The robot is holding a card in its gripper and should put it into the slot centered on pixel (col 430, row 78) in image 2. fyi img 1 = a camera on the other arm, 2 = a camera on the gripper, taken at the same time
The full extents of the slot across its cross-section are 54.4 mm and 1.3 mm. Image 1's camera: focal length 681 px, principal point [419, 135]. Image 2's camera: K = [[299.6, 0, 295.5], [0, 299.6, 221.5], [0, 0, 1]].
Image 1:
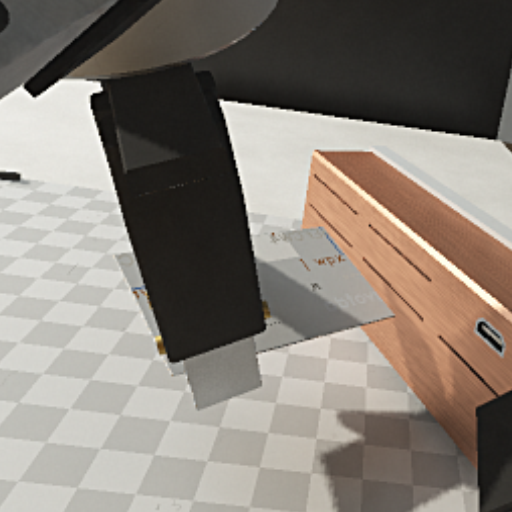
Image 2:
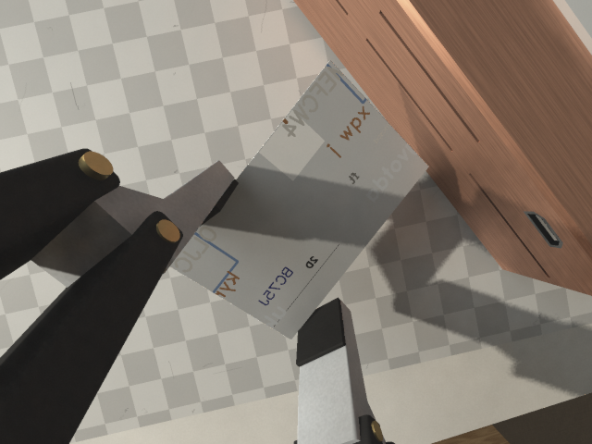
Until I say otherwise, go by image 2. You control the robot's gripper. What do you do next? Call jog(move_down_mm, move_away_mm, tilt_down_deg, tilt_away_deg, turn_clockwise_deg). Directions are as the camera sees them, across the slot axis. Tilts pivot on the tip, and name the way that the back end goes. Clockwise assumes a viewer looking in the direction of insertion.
jog(-0.2, -6.9, -12, 1, -16)
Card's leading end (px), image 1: [356, 268]
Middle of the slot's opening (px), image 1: [397, 250]
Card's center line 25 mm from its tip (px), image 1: [304, 279]
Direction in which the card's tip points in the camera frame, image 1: [0.73, -0.02, 0.69]
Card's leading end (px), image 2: [383, 117]
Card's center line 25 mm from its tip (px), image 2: [339, 172]
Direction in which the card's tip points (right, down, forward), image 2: [0.62, -0.78, -0.01]
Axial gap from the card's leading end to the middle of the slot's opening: 17.4 mm
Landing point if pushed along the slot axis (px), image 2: [421, 86]
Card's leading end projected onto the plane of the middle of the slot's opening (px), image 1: [394, 266]
